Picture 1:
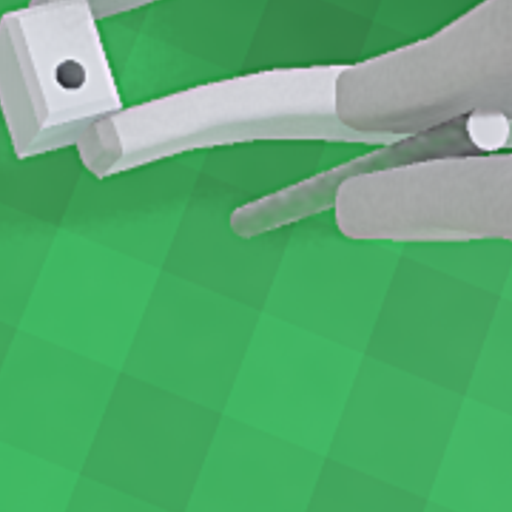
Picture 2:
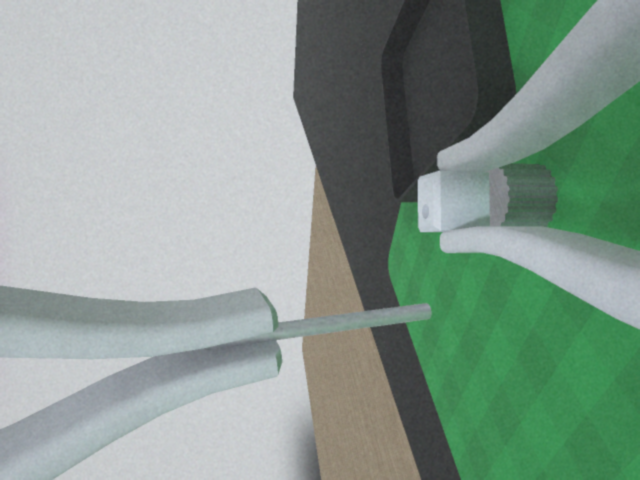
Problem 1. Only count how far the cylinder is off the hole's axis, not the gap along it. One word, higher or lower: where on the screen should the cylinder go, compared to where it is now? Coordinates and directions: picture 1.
higher
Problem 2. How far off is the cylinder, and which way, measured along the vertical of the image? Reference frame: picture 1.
23.3 mm toward the bottom
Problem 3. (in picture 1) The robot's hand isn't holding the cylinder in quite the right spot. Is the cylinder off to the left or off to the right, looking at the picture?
It's off to the right.
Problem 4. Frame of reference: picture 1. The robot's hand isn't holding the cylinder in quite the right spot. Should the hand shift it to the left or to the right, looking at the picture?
It should shift it to the left.
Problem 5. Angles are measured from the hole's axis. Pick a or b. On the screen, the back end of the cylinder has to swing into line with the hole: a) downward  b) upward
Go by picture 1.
b
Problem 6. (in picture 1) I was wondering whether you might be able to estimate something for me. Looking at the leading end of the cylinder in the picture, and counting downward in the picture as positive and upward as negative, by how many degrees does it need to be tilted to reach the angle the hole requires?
+4°
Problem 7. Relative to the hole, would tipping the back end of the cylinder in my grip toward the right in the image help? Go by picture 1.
No
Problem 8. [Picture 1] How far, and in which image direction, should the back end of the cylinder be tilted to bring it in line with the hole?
2° to the left
